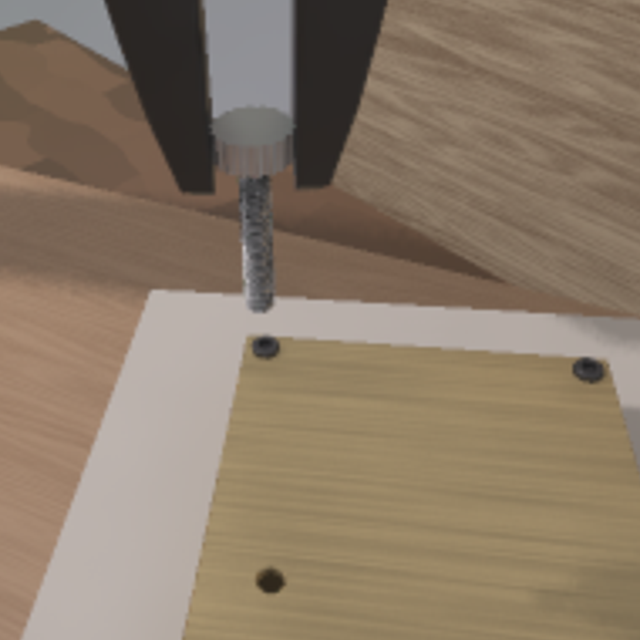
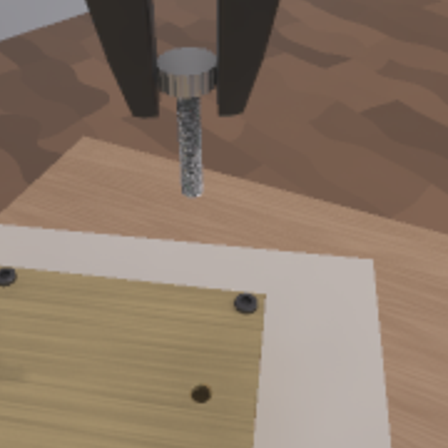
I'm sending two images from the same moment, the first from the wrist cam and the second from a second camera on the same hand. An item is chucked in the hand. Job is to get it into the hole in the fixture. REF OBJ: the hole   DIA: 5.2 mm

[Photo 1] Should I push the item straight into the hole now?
Yes. It's lined up and straight, so push it straight in.
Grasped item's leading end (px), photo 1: (259, 304)
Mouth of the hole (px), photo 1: (271, 579)
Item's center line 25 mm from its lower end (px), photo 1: (252, 135)
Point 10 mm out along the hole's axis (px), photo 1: (269, 549)
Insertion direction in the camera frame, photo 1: [0.05, 0.76, 0.65]
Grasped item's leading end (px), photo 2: (192, 191)
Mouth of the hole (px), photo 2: (200, 392)
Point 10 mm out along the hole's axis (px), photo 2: (199, 370)
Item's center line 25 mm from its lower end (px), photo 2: (187, 68)
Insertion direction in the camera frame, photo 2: [0.05, 0.76, 0.65]
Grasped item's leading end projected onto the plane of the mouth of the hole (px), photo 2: (200, 393)
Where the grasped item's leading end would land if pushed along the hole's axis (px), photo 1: (271, 577)
